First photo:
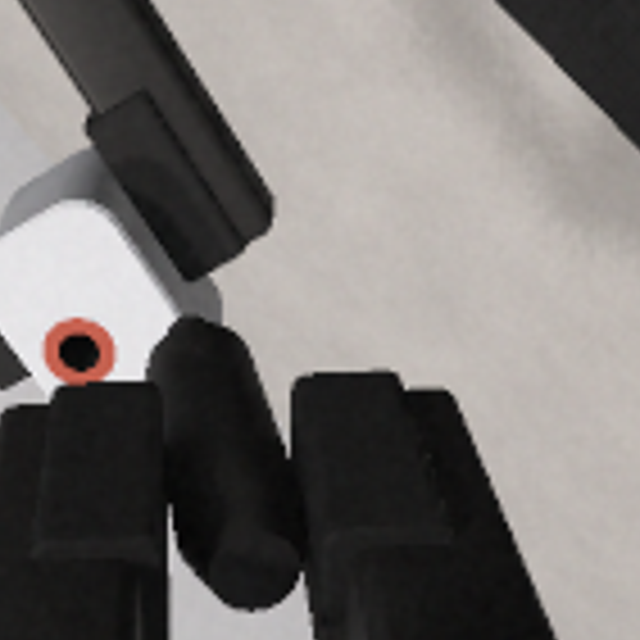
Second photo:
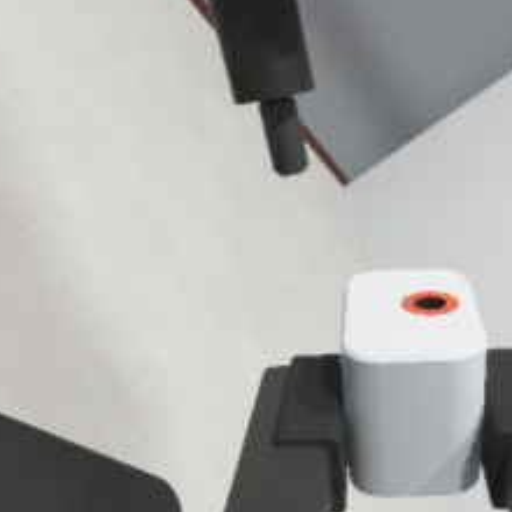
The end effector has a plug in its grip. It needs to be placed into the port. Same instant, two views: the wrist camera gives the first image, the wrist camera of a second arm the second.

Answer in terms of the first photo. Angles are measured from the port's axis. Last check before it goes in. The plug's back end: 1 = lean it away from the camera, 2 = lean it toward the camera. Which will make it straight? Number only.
1

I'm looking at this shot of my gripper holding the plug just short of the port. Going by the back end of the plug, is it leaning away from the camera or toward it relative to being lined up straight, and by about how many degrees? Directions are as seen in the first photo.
Toward the camera, 3°

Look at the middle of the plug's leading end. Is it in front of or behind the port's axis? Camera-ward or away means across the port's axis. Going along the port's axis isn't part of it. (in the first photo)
In front

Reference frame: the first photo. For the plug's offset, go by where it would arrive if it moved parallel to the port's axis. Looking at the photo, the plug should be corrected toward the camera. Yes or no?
No
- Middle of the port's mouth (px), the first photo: (79, 352)
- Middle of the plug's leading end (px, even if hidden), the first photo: (189, 333)
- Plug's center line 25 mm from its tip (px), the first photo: (215, 428)
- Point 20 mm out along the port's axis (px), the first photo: (58, 418)
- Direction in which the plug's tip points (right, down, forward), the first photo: [-0.11, -0.44, 0.89]
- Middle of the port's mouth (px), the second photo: (430, 303)
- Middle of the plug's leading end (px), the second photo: (292, 173)
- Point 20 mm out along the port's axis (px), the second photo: (430, 187)
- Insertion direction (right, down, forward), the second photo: [0.03, 0.87, 0.50]
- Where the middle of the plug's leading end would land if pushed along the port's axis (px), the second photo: (306, 313)
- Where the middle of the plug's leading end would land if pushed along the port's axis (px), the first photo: (199, 263)

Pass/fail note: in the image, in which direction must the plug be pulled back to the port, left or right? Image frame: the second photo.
Right

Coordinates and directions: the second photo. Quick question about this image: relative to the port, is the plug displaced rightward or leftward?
It's displaced leftward.
